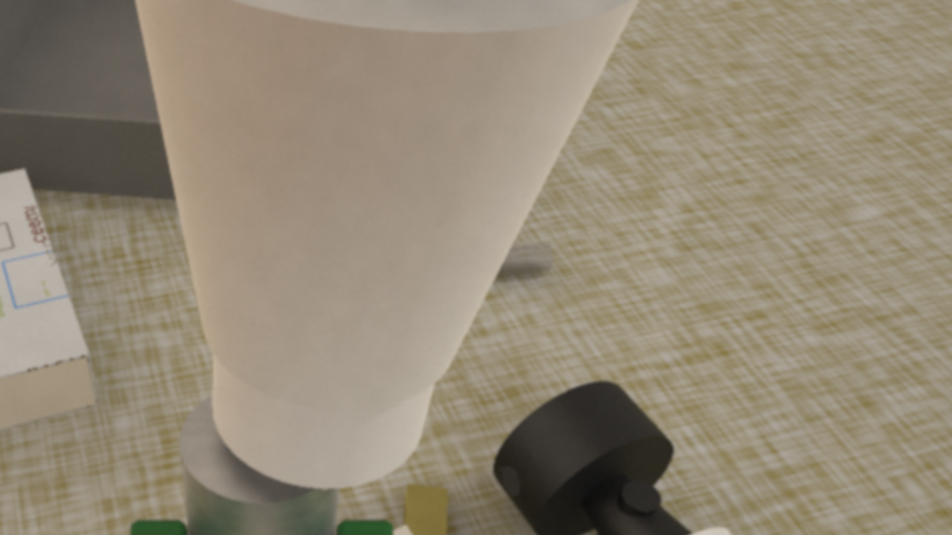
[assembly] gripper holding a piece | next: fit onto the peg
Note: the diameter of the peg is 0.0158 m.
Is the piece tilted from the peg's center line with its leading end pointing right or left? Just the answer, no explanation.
left

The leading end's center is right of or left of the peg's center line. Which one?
right

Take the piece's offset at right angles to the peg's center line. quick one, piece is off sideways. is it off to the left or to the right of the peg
to the right

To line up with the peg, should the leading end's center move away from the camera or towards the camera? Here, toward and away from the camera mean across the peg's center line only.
towards

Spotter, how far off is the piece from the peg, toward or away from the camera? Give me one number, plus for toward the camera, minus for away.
-2 mm

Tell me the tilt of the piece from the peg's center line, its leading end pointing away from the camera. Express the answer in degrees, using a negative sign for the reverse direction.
-1

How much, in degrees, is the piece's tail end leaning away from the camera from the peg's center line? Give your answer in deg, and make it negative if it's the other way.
1
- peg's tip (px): [261, 438]
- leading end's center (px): [317, 411]
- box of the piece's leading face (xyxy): [213, 343, 421, 490]
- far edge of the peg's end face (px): [265, 382]
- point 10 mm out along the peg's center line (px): [261, 361]
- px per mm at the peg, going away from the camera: 7.6
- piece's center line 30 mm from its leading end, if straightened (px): [336, 117]
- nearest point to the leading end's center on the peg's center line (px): [261, 427]
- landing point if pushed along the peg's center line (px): [316, 422]
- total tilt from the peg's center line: 3°
